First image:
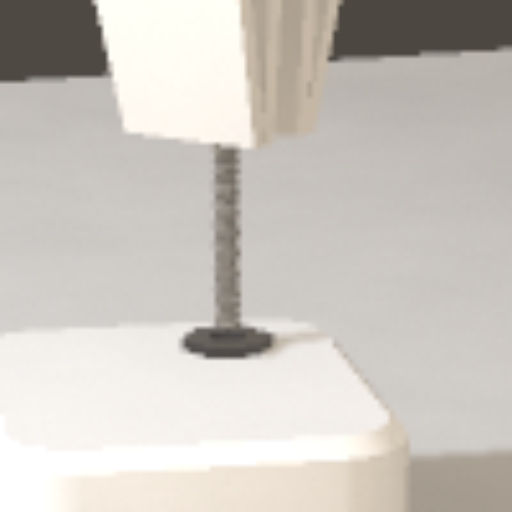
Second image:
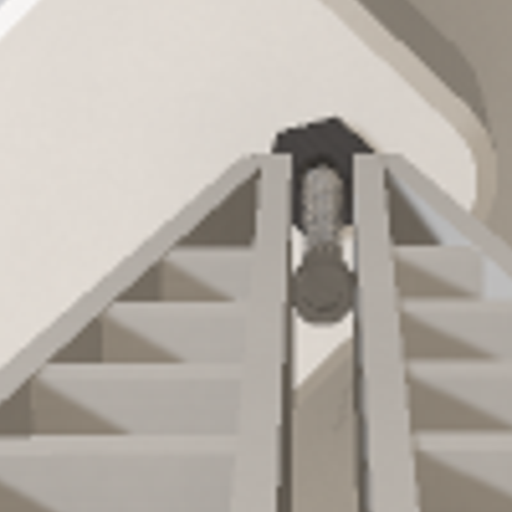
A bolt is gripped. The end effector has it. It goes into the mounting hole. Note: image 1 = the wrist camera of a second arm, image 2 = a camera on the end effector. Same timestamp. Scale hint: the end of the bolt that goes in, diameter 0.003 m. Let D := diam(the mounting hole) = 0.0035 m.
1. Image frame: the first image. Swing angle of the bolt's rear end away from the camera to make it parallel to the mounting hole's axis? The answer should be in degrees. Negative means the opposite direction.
0
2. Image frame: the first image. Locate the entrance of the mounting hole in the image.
[227, 336]
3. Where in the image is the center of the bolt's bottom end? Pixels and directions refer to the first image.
[227, 324]
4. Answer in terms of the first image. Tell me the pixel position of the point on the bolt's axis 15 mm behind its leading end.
[226, 191]
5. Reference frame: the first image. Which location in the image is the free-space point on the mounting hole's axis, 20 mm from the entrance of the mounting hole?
[226, 157]
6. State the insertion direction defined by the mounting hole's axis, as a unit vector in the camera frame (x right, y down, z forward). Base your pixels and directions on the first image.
[0.01, 0.98, 0.22]
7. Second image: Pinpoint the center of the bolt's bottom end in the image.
[322, 183]
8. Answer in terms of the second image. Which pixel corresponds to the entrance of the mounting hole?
[321, 179]
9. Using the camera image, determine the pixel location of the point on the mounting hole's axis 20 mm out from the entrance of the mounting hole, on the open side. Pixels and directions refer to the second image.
[322, 264]
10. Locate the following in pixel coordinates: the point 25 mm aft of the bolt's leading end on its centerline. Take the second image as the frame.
[322, 293]
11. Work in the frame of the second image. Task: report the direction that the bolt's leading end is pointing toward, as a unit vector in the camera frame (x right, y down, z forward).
[0.00, -0.18, 0.98]
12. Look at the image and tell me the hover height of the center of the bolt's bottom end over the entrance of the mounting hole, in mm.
1 mm
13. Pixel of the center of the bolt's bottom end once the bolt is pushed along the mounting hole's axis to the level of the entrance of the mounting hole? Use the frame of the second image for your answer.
[322, 178]
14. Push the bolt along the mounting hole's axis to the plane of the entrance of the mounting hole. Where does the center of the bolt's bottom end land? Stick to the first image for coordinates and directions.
[227, 336]
